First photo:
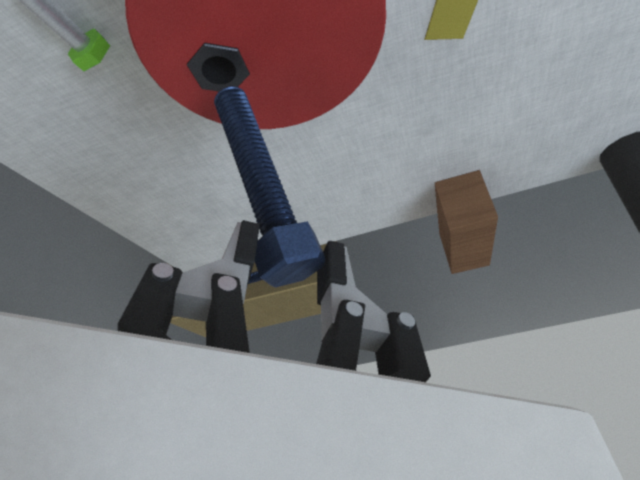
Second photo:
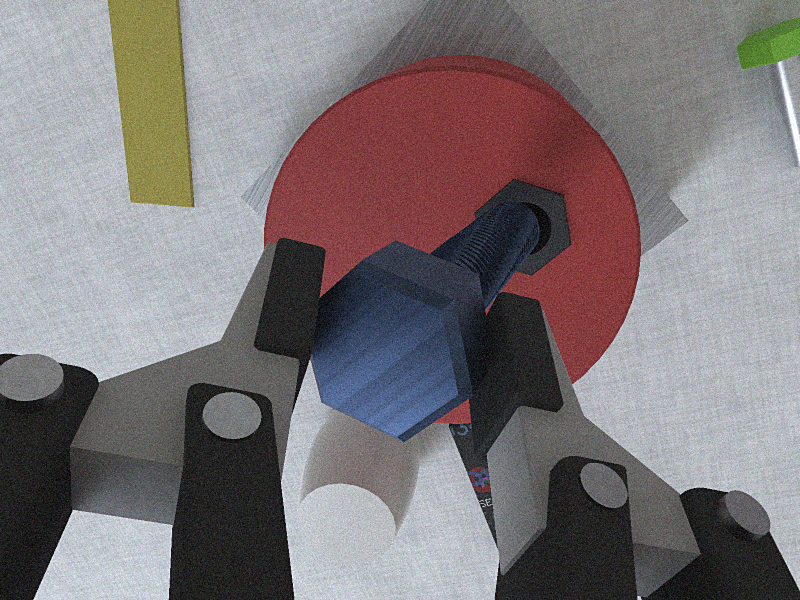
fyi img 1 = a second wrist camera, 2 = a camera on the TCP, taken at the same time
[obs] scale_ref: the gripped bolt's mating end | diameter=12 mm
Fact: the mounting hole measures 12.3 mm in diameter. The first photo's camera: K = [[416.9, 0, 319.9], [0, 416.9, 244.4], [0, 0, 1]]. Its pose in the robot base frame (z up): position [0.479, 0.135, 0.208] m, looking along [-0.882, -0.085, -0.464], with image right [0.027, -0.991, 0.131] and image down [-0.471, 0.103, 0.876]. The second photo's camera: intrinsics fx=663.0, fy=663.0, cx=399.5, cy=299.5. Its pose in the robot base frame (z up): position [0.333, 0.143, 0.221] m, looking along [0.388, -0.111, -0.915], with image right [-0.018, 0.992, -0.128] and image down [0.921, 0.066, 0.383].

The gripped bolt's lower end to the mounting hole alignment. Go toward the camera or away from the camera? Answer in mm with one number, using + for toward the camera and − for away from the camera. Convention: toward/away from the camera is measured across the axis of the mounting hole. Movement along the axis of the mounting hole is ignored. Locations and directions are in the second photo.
-4
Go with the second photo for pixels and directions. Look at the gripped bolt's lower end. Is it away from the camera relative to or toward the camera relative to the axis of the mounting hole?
Toward
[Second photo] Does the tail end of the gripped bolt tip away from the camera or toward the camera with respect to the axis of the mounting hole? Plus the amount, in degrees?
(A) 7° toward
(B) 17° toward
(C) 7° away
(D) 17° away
A
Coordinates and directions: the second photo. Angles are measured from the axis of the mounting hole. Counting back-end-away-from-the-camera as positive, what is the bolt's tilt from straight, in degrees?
-7 degrees
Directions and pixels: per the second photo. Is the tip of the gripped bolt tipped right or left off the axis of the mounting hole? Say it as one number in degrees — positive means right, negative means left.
12
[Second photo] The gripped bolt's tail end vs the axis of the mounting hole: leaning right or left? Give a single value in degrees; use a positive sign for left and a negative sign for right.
12
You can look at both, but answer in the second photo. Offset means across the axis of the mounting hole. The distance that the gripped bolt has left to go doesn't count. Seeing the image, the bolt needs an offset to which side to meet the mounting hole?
The right
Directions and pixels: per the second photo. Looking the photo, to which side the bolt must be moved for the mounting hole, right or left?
Right
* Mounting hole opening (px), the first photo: [219, 70]
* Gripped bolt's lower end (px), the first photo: [230, 98]
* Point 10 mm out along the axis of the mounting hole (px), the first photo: [219, 90]
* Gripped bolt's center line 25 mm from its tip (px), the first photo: [250, 153]
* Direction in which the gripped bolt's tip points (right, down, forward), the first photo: [-0.36, -0.86, 0.37]
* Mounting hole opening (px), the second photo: [523, 229]
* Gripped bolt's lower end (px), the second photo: [511, 229]
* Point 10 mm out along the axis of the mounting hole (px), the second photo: [525, 243]
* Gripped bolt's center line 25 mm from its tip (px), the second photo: [481, 258]
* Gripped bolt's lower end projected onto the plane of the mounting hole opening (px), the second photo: [509, 215]
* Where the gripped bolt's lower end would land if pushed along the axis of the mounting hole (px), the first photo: [229, 77]
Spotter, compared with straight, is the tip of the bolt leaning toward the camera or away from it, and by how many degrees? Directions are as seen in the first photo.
Toward the camera, 2°
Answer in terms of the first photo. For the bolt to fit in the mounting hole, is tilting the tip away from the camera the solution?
Yes
